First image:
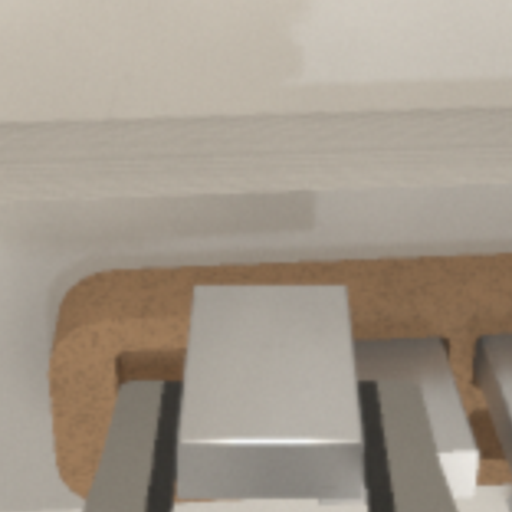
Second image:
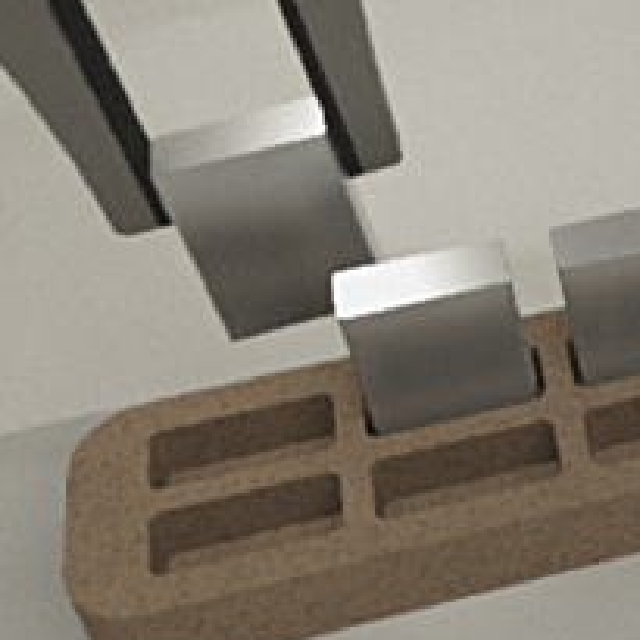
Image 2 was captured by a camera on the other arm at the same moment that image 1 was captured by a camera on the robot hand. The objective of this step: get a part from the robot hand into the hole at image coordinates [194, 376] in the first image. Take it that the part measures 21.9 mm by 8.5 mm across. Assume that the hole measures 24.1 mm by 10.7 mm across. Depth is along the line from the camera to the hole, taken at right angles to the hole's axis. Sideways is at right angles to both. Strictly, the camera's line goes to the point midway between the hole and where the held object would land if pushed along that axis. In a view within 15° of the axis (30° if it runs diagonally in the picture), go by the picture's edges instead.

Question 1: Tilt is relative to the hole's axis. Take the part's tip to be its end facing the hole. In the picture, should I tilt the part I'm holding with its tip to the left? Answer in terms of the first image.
Yes
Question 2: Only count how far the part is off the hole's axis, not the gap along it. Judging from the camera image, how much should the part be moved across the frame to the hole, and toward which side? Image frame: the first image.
11.8 mm toward the left
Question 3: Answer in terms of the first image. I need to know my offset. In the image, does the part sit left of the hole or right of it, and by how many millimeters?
Right of it, 11.8 mm
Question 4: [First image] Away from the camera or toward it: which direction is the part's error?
Toward the camera.
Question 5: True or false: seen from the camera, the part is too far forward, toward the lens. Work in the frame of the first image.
True
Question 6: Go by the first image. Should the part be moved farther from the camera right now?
Yes
